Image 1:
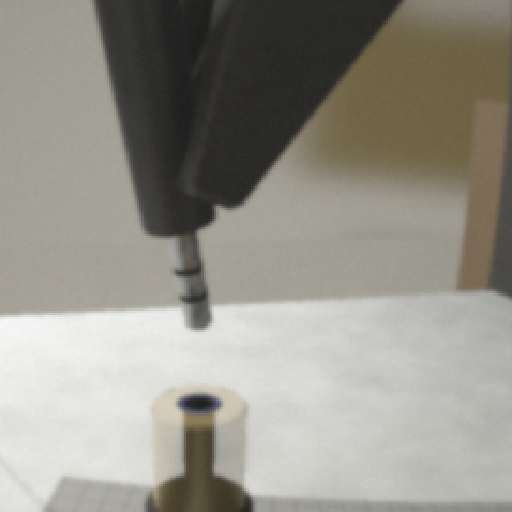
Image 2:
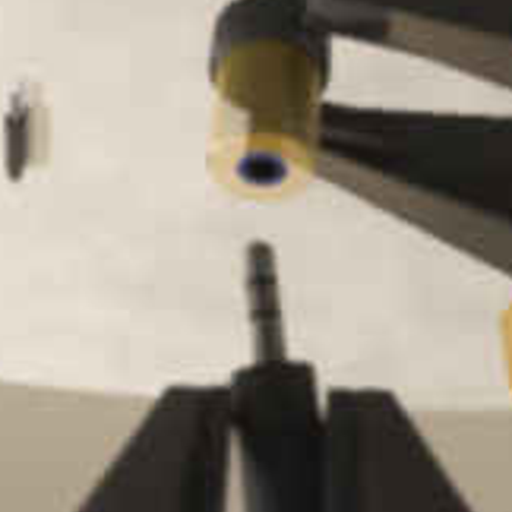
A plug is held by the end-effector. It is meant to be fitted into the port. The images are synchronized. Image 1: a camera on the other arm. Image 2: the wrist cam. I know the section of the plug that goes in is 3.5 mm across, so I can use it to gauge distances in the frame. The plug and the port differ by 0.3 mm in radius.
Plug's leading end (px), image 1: [199, 325]
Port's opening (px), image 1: [199, 403]
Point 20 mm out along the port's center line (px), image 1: [199, 250]
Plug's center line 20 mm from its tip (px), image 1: [169, 170]
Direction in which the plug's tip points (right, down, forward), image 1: [0.16, 0.85, 0.50]
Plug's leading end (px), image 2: [256, 245]
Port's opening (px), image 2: [262, 169]
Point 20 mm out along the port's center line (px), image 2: [251, 320]
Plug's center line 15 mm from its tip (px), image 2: [273, 382]
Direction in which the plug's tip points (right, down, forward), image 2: [-0.12, -0.80, 0.58]
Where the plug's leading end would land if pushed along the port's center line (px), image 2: [262, 168]
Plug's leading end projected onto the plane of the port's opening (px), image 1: [199, 403]
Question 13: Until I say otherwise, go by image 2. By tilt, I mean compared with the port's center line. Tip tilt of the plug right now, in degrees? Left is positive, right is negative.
+10°
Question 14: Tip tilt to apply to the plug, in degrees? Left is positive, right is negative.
-10°
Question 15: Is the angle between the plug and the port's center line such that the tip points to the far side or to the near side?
Near side
